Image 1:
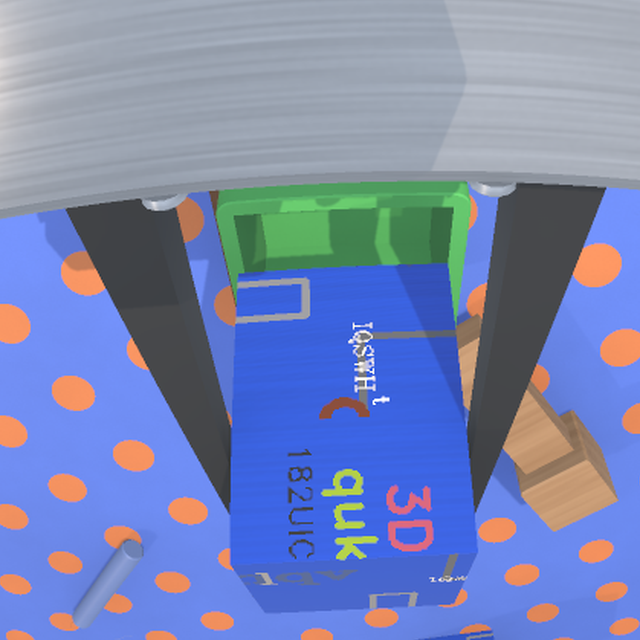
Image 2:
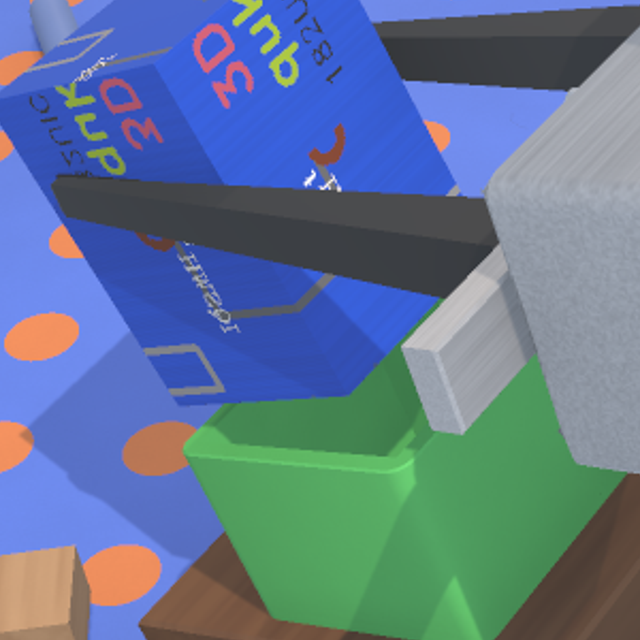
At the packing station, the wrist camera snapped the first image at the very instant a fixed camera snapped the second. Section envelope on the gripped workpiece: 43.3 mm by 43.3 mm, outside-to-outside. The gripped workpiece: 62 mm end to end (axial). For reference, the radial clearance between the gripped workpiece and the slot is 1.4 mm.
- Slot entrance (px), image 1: (346, 281)
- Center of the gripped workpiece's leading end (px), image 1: (346, 323)
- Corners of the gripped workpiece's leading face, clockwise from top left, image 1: (238, 273), (448, 263), (434, 365), (264, 373)
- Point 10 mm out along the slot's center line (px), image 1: (347, 314)
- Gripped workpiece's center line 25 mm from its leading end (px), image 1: (349, 419)
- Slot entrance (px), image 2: (370, 368)
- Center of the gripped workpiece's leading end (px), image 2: (333, 326)
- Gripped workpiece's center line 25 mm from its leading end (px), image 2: (263, 206)
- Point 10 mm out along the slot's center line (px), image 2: (348, 321)
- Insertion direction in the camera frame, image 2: [0.34, 0.77, 0.53]
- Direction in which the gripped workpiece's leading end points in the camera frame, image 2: [0.43, 0.77, 0.47]
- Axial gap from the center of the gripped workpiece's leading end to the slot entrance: 8.6 mm
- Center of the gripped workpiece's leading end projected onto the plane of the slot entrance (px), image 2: (352, 366)
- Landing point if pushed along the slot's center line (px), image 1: (345, 295)
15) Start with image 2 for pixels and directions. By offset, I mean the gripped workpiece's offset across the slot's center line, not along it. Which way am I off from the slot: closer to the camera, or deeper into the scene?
Deeper into the scene.
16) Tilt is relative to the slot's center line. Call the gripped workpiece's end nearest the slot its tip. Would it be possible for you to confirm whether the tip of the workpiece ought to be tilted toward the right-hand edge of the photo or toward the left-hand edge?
It ought to be tilted toward the left-hand edge.
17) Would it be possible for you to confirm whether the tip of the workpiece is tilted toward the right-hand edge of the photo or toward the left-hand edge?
It is tilted toward the right-hand edge.
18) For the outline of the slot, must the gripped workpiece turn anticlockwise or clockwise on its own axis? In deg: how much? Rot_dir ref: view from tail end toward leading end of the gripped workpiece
0°
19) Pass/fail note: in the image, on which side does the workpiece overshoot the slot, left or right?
Left
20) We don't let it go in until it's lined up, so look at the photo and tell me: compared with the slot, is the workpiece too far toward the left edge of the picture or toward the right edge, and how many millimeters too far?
Toward the left edge, 2.8 mm
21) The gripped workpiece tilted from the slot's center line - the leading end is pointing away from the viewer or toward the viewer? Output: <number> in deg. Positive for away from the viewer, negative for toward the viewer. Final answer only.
-4
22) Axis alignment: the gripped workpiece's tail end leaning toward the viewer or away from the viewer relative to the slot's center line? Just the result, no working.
Away
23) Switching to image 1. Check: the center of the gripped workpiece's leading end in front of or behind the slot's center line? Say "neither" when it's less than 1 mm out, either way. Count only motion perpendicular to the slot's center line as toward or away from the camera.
Behind
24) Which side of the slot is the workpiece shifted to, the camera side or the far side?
The far side, 4.8 mm.
